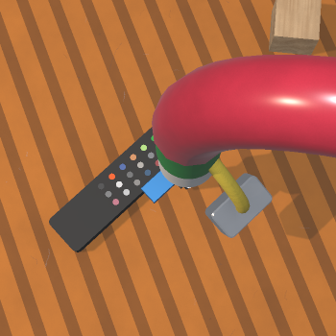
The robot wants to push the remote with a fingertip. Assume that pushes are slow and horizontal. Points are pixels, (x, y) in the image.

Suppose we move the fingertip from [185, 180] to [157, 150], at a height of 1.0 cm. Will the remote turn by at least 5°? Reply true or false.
true
